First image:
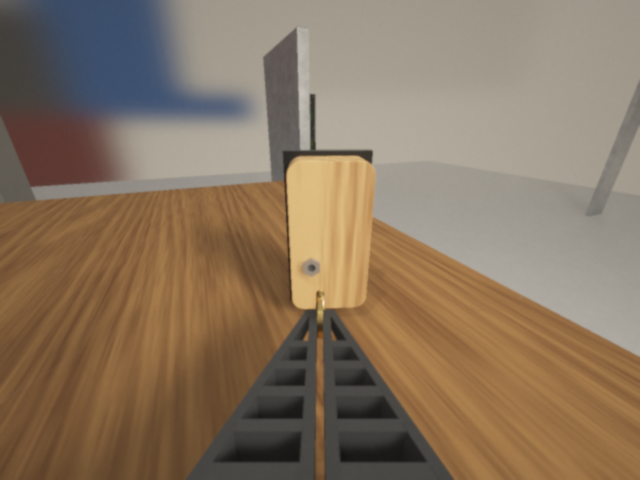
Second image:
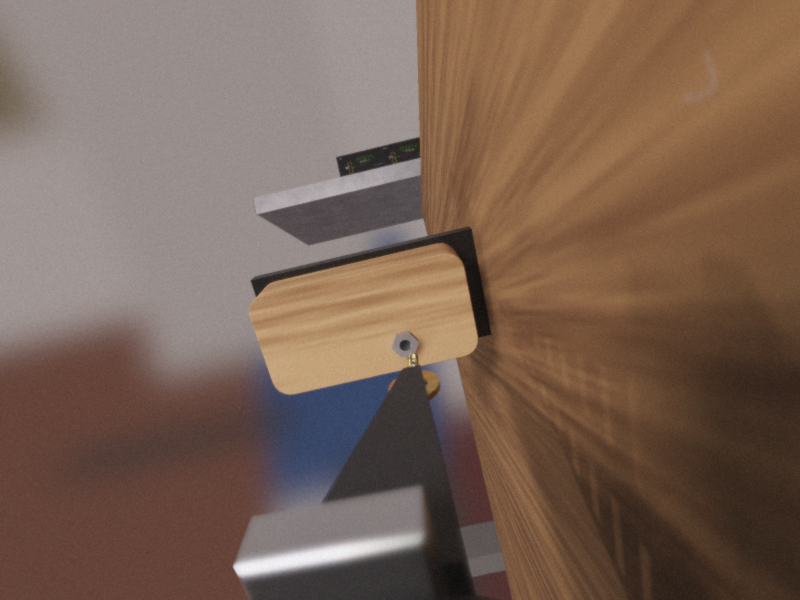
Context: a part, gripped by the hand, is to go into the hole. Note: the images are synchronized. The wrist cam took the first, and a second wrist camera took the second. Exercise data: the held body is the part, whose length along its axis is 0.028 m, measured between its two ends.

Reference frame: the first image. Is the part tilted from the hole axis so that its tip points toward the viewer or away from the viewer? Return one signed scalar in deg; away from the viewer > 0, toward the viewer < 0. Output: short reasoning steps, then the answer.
Tip at (319, 293)
20 mm back along its center line: (319, 318)
If it were straight, that would be at (322, 320)
The difference has a component of 1.6 px toward the viewer
At about 1.87 px/mm, that's 1.6 / 1.87 = 0.9 mm
Its tail end leans asin(0.9 / 20) = 3° that way, so its tip points away from the viewer
Final answer: 3
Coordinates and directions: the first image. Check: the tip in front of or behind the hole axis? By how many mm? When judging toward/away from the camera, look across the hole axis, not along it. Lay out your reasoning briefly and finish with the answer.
The first image: tip at (319, 293), hole at (311, 268)
The second image: tip at (412, 357), hole at (405, 345)
Let g be the gap along the axis, d the offset away from the first image's camera, and s the offset to the right in the first image
s ≈ 3.5 mm
In the first image it looks 12.6 mm out along the axis: 0.49 g + 0.87 d - 0.02 s = 12.6
In the second image it looks 2.2 mm across the axis (right is positive): 0.98 d - 0.19 s = 2.2
Solving: g = 20.7 mm, d = 2.9 mm
Final answer: Behind, 2.9 mm
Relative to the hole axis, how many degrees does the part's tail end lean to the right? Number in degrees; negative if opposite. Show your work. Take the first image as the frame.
Tip at (319, 293)
20 mm back along its center line: (319, 318)
If it were straight, that would be at (322, 320)
The difference has a component of 2.4 px to the left
At about 2.33 px/mm, that's 2.4 / 2.33 = 1.0 mm
Its tail end leans asin(1.0 / 20) = 3° that way, so its tip points to the right
Final answer: -3
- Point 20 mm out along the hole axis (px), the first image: (312, 288)
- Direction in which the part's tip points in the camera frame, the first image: [0.00, -0.36, 0.93]
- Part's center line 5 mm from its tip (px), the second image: (413, 364)
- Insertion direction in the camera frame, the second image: [-0.03, -0.28, 0.96]
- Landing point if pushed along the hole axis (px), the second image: (410, 335)
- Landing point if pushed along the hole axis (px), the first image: (318, 272)
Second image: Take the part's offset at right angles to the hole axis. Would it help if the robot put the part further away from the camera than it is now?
Yes
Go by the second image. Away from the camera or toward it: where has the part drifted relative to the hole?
Toward it
